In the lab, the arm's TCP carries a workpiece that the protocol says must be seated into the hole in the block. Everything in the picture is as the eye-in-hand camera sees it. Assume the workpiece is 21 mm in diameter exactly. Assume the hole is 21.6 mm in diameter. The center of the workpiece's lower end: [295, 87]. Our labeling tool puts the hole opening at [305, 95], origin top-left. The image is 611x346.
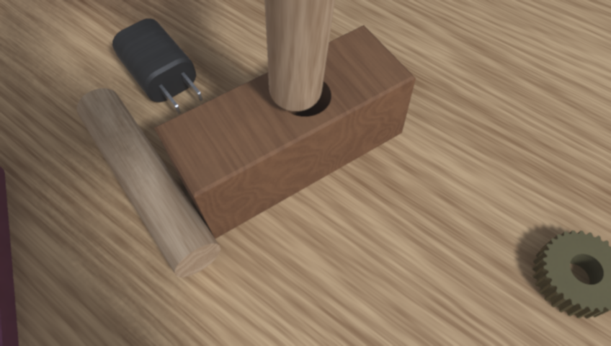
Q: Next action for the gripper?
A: Swing the workpiece's upper end 4° left and 10° away from the camera, pivoting on its tip. Move the workpiece 3.9 mm right and 1.3 mm away from the camera. Then push it straight in.
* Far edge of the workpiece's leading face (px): [294, 64]
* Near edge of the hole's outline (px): [306, 116]
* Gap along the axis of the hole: 7.1 mm
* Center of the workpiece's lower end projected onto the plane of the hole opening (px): [296, 98]
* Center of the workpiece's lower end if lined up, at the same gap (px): [304, 84]
